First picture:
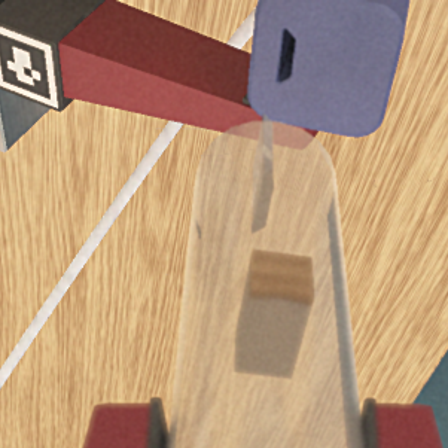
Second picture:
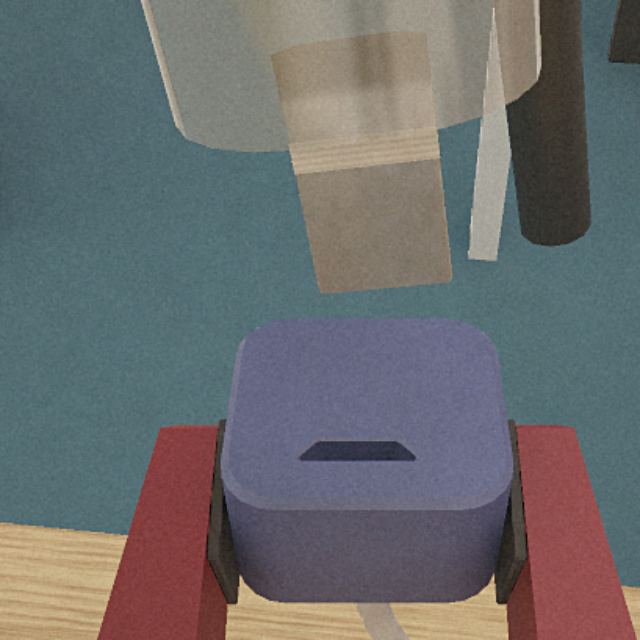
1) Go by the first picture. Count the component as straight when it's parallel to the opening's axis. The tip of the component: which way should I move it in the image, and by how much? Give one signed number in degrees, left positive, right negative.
-8.6°

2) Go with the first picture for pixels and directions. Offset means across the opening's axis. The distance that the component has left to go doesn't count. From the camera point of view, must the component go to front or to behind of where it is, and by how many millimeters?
To front, 2.3 mm

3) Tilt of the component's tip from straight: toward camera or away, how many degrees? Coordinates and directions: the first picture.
Away, 9.9°

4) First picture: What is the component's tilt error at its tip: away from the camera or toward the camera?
The tip is off by 9.9° away from the camera.

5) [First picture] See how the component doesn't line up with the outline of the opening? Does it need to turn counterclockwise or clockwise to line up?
counterclockwise
